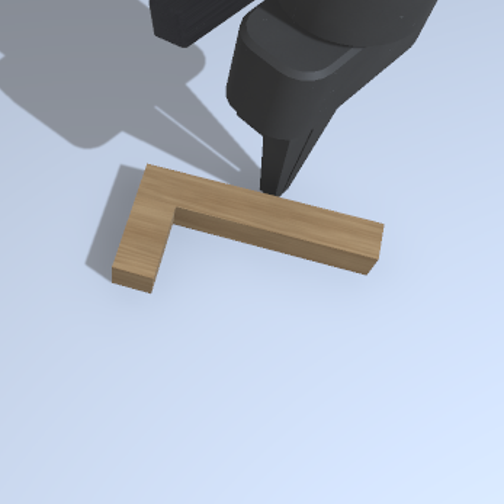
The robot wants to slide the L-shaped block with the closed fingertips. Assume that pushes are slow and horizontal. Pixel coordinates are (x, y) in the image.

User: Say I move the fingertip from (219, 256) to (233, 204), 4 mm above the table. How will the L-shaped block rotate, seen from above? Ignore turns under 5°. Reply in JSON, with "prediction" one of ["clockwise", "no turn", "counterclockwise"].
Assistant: {"prediction": "no turn"}
